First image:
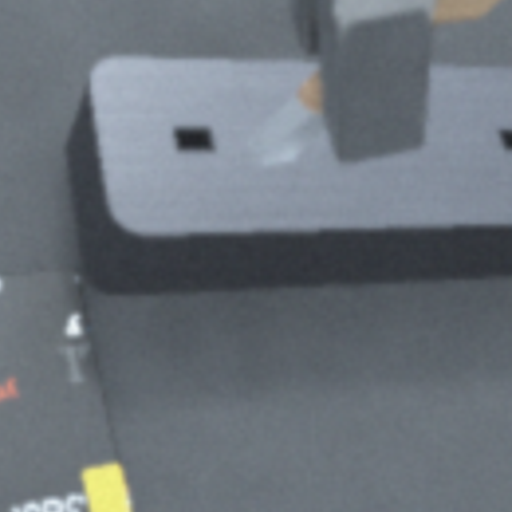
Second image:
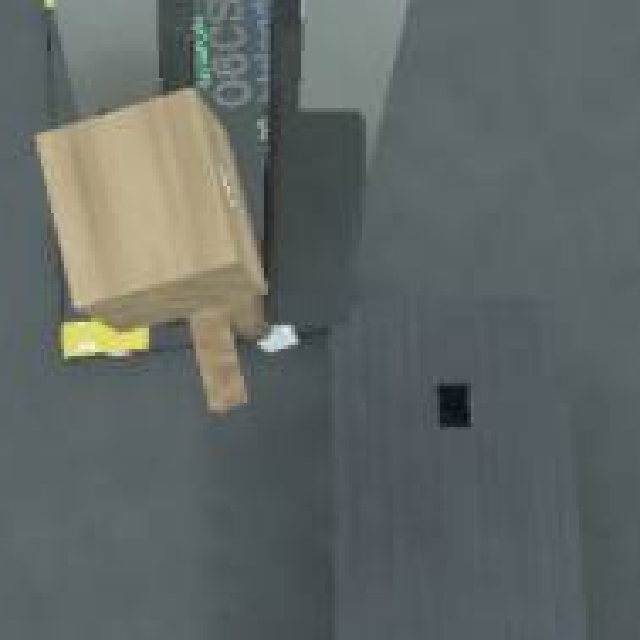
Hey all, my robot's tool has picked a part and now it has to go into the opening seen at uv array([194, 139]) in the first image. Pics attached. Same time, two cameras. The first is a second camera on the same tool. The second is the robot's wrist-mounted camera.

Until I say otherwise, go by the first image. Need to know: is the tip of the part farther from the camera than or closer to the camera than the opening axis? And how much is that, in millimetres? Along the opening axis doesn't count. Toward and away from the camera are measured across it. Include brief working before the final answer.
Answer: The first image: tip at (269, 151), opening at (194, 139)
The second image: tip at (277, 327), opening at (454, 404)
Let g be the gap along the axis, d the offset away from the first image's camera, and s the offset to the right in the first image
s ≈ 8.9 mm
In the first image it looks 2.3 mm out along the axis: 0.61 g + 0.79 d - 0.03 s = 2.3
In the second image it looks -19.3 mm across the axis (right is positive): 0.96 d - 0.29 s = -19.3
Solving: g = 26.8 mm, d = -17.4 mm
So: closer, 17.4 mm
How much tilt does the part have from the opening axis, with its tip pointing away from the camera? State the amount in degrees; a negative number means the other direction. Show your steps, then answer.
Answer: If it were straight, the part would be seen about 39° from end-on
It's seen about 38° from end-on
Its tail end leans 39 - 38 = 1° closer to the camera, so its tip points farther from the camera
So: 1
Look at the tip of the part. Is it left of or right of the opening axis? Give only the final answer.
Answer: right
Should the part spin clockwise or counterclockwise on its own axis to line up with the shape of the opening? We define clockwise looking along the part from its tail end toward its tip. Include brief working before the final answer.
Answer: Across its tip, its midline runs from (264, 139) to (273, 163)
Matched to the opening, that would run from (267, 139) to (271, 163)
So it's rolled about 13° counterclockwise
So: clockwise
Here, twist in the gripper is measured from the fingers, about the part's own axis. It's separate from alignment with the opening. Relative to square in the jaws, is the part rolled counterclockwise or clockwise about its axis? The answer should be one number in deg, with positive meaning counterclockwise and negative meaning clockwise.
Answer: 14
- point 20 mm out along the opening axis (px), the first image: (236, 50)
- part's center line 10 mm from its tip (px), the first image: (310, 111)
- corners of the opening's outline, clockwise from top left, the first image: (174, 127), (210, 127), (214, 150), (178, 150)
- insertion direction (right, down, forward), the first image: [-0.35, 0.58, 0.73]
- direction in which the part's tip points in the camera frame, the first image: [-0.49, 0.47, 0.74]
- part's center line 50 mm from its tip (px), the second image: (156, 217)
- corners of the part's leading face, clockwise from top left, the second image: (258, 310), (286, 302), (297, 344), (268, 352)
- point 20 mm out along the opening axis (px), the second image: (465, 359)
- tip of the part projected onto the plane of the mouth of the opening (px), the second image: (288, 391)
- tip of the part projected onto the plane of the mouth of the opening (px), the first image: (205, 266)
